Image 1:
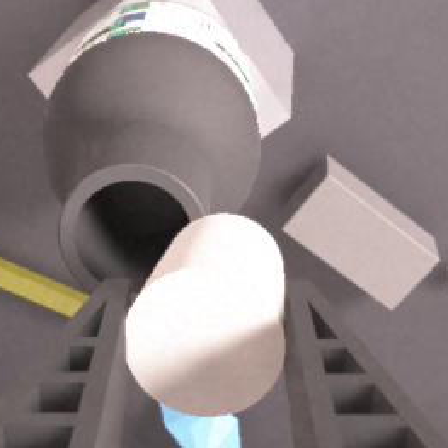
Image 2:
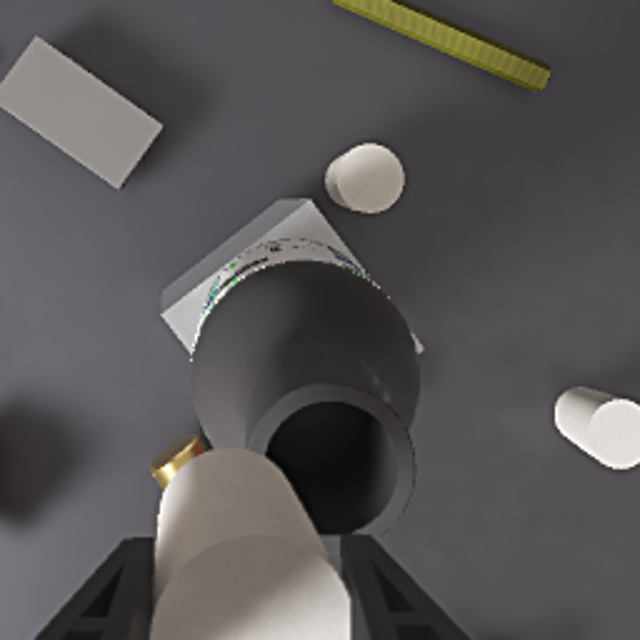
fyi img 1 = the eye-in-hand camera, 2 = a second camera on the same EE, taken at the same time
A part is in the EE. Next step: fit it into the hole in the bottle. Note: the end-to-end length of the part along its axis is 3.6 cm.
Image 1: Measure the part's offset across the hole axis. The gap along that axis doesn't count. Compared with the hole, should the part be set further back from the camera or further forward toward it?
Further back

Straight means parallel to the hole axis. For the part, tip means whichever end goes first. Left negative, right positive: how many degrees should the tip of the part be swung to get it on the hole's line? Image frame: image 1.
-6°

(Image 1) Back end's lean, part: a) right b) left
b

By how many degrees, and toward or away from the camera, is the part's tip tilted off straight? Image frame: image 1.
2 degrees, away from the camera.

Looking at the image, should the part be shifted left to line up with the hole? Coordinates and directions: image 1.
Yes
